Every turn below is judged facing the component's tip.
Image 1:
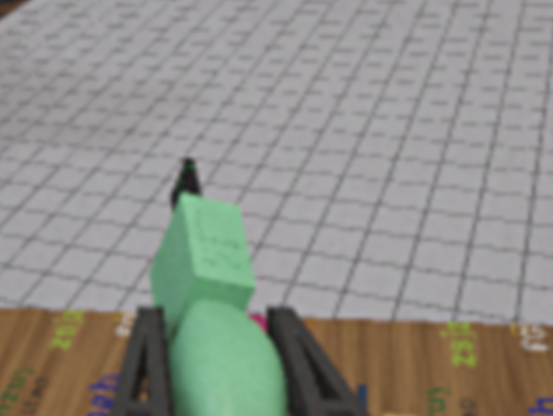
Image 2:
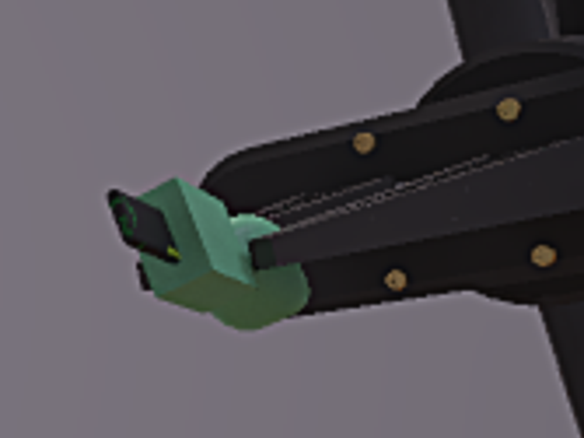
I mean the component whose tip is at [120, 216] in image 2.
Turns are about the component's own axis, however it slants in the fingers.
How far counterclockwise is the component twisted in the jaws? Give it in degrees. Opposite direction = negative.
17
